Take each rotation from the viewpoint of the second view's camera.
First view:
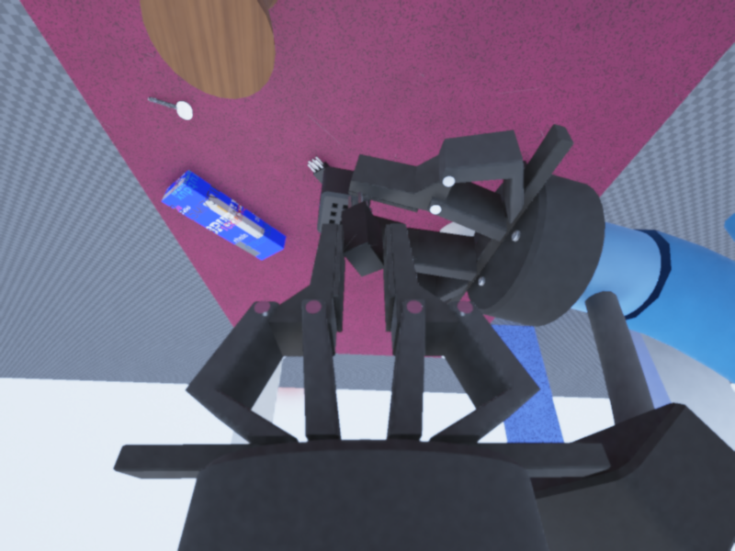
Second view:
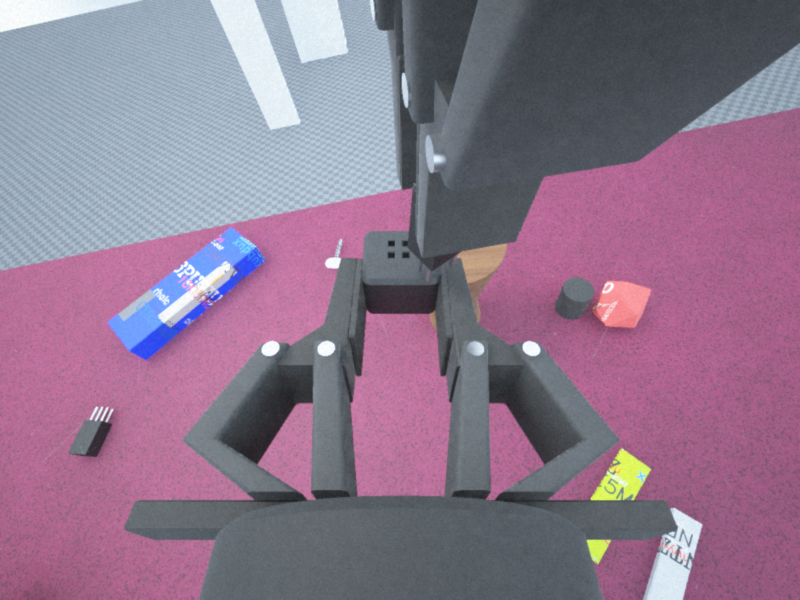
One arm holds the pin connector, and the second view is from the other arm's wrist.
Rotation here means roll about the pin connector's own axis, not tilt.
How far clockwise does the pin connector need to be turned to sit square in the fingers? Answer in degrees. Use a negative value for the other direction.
+27
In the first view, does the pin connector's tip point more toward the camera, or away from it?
away
